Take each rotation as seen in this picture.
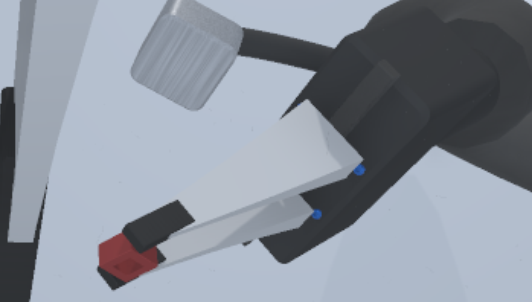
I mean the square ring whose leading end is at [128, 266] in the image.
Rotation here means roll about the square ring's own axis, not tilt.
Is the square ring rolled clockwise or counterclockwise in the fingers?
clockwise
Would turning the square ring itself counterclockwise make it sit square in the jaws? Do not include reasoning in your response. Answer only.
yes
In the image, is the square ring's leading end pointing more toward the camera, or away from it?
toward
